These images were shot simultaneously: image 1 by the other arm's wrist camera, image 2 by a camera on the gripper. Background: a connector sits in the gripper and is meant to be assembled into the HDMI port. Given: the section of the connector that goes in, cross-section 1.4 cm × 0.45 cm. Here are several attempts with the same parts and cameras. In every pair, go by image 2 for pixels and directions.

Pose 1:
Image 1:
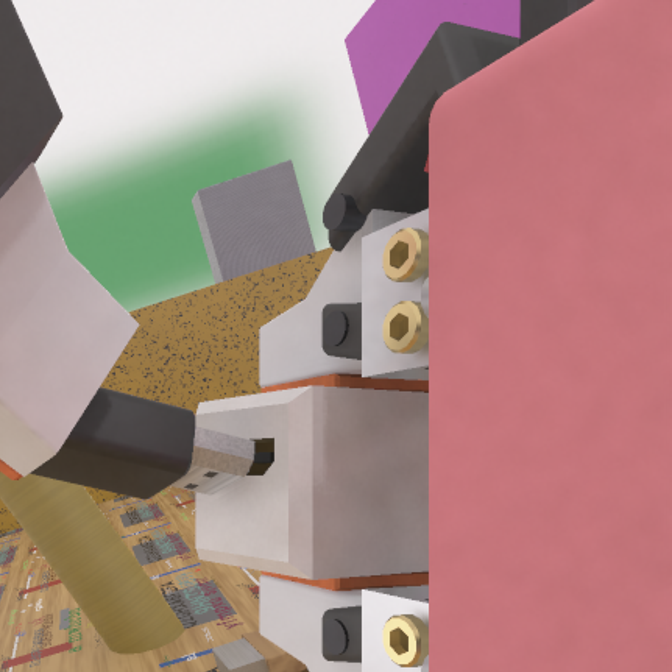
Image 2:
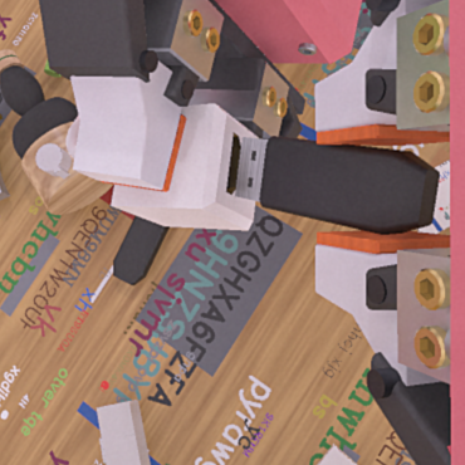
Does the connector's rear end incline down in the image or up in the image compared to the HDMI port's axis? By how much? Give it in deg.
7.8° down

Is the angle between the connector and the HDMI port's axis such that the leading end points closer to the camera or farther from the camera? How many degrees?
15.6° farther

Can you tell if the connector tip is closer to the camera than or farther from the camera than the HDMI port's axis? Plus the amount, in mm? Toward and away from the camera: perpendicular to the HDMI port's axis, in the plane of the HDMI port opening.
2 mm farther
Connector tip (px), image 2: (244, 167)
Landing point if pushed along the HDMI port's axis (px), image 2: (238, 167)
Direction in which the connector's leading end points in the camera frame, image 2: [-0.65, -0.14, 0.75]

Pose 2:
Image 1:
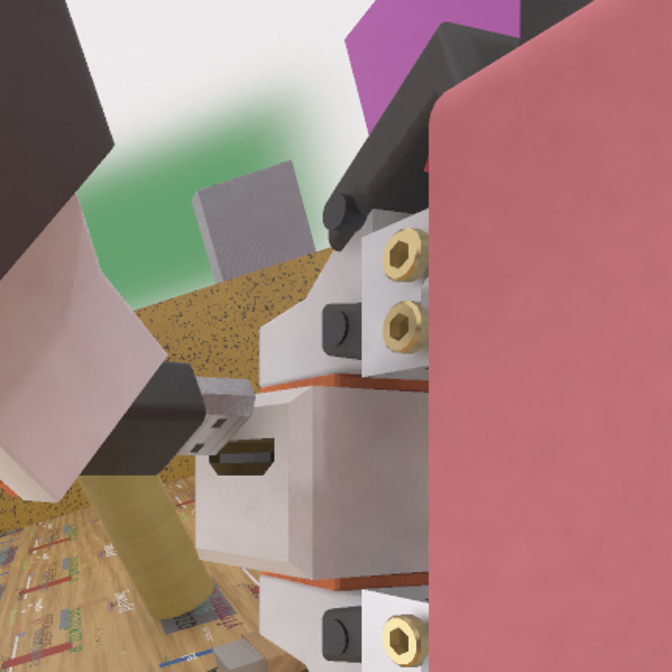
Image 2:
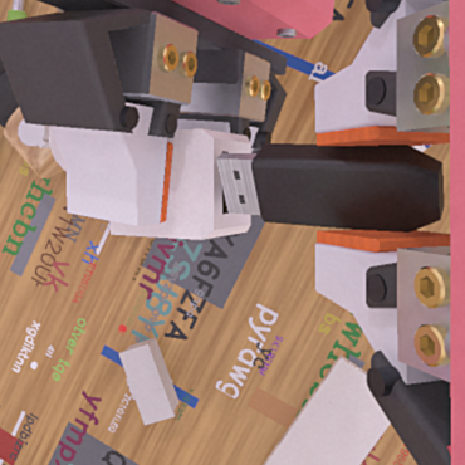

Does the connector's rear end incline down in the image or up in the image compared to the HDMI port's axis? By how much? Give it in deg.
2.5° down

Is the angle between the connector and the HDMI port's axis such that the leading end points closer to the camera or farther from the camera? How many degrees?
0.0°

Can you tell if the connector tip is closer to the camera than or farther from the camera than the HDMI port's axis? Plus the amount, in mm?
5 mm closer
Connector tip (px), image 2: (225, 181)
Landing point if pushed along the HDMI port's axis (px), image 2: (217, 181)
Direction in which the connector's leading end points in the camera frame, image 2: [-0.84, -0.04, 0.54]

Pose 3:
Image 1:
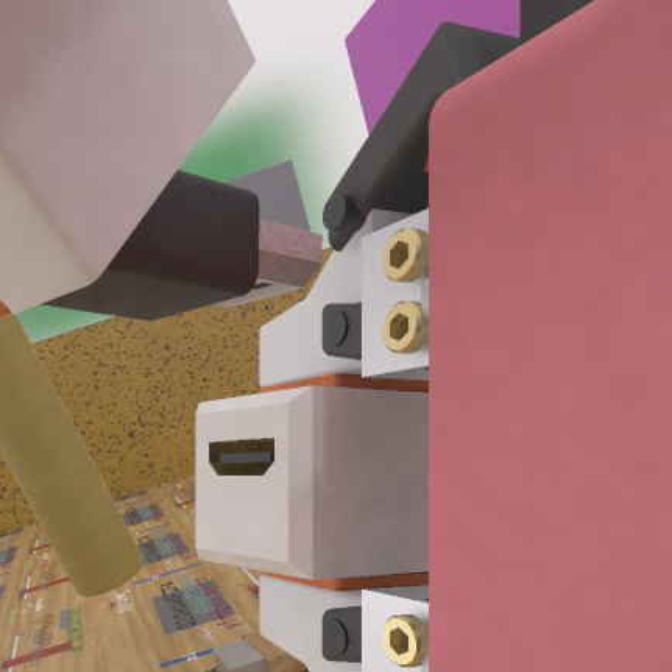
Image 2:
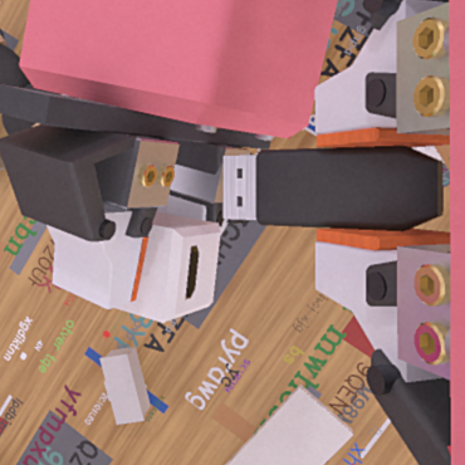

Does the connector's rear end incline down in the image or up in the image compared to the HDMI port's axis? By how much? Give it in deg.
7.0° up

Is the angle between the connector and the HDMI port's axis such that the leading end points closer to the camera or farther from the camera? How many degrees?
1.9° farther

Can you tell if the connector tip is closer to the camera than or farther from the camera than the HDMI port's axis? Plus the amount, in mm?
22 mm closer
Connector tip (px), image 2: (227, 187)
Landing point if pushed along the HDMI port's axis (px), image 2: (166, 178)
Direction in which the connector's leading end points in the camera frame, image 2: [-0.83, 0.00, 0.56]

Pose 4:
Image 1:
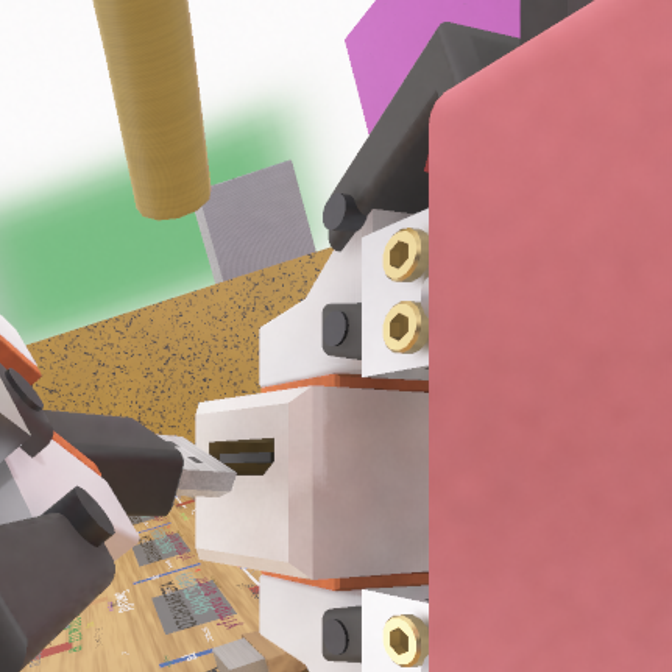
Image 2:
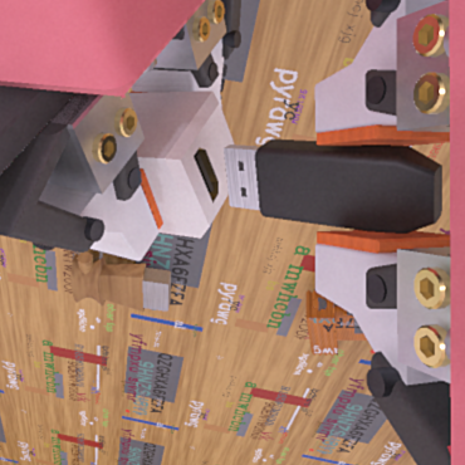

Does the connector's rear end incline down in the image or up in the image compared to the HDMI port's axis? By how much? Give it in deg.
1.6° down

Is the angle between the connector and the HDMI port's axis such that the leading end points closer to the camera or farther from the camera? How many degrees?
2.2° farther

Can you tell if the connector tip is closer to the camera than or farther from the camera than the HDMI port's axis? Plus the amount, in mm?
2 mm farther
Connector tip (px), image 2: (231, 174)
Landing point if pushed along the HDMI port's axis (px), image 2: (212, 173)
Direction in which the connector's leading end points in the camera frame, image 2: [-0.79, -0.09, 0.61]

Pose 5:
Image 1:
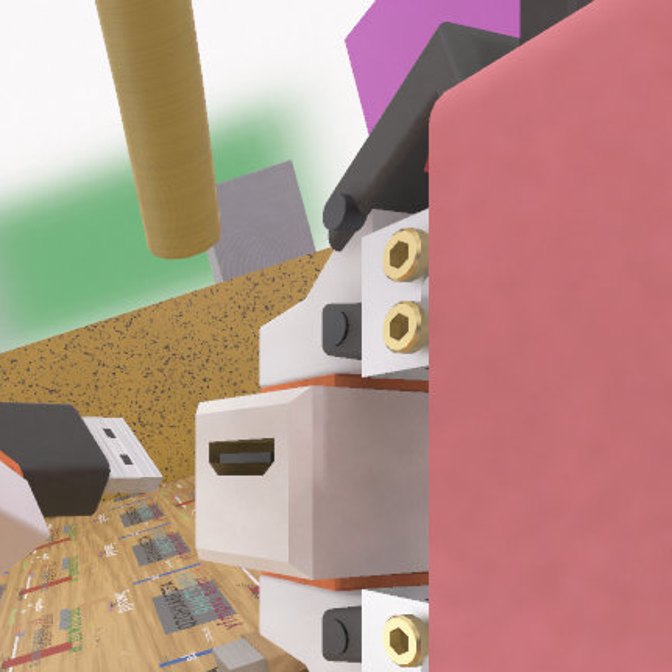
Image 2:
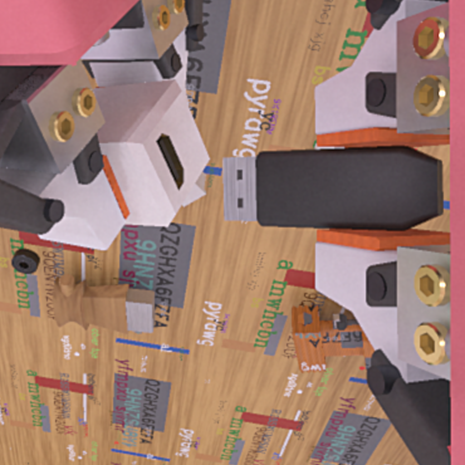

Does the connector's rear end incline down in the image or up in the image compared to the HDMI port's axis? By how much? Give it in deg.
0.9° up

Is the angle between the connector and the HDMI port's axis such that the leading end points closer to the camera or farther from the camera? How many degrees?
0.1° farther

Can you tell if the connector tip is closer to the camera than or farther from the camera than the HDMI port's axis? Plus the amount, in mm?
6 mm farther
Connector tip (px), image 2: (227, 188)
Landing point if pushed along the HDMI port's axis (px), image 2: (185, 188)
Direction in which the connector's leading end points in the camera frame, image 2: [-0.82, 0.02, 0.57]
